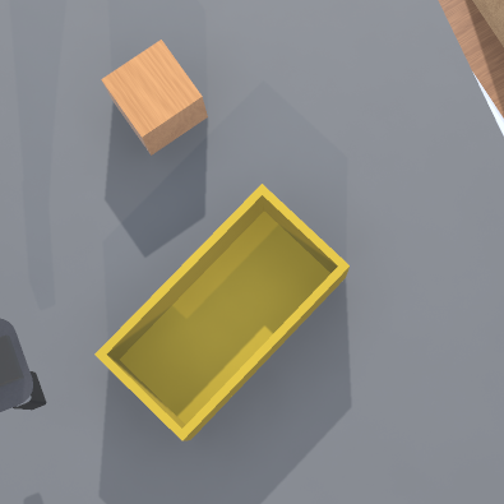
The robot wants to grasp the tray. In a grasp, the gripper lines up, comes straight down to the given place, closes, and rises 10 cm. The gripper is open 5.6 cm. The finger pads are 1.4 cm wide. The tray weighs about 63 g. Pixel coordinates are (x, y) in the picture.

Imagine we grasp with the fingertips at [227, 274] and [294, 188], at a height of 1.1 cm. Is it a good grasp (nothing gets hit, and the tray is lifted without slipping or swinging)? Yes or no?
Yes
